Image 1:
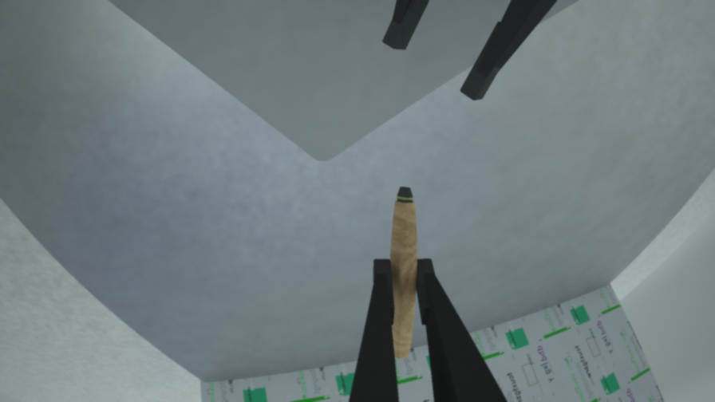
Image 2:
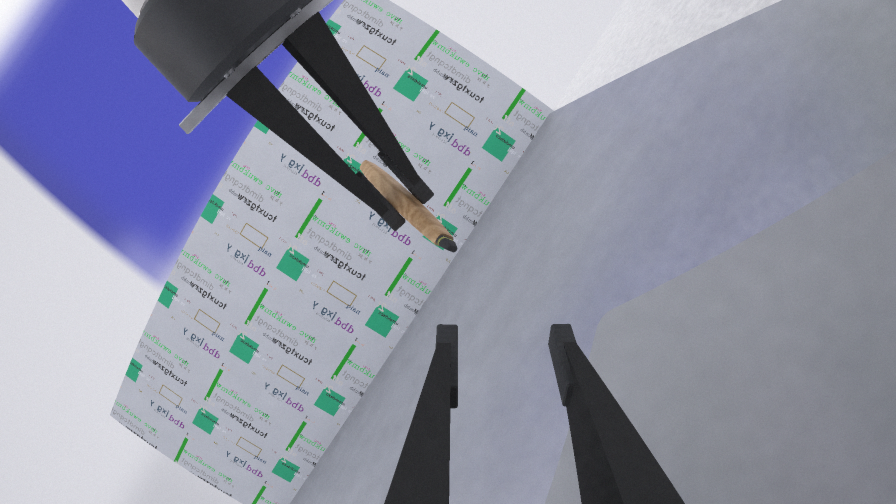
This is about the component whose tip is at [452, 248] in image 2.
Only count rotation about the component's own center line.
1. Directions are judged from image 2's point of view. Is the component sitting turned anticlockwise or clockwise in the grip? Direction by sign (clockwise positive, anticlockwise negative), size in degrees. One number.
-18.5
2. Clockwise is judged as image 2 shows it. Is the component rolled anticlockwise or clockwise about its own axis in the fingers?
anticlockwise
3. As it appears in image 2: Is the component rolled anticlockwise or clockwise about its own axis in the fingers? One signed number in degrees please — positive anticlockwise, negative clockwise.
18.5
